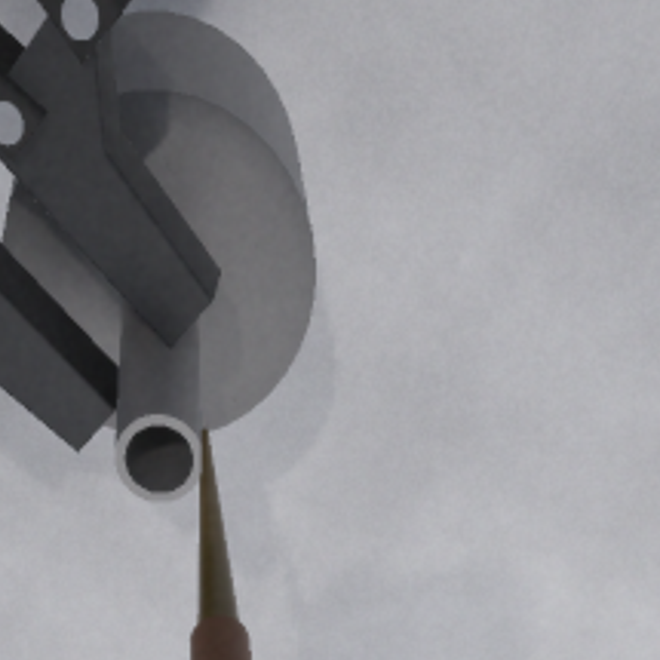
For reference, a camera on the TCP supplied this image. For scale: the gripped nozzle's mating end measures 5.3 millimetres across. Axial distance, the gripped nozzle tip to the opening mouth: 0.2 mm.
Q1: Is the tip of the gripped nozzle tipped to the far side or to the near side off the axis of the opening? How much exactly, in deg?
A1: Near side, 1°

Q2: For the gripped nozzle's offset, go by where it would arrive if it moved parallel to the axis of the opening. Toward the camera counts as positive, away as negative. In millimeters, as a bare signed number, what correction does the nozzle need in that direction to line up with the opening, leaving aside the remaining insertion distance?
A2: -4.0

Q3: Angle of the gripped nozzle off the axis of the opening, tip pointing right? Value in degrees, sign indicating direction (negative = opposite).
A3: -1

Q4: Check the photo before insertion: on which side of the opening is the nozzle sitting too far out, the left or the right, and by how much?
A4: The right, 6.4 mm

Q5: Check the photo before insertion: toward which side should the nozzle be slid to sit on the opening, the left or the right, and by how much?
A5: The left, 6.4 mm

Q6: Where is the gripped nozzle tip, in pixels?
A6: x=204, y=432

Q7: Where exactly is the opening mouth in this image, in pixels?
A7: x=159, y=459

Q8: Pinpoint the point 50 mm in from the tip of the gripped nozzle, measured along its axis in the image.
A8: x=220, y=653

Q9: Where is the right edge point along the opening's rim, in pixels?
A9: x=193, y=460

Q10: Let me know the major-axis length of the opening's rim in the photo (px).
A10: 70 px

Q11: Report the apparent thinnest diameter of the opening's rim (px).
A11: 67 px

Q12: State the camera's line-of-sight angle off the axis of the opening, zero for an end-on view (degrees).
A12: 27°

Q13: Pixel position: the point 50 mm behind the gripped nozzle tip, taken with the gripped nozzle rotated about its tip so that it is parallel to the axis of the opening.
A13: x=213, y=650

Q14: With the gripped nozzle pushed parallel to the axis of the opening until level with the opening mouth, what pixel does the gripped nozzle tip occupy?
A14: x=204, y=431
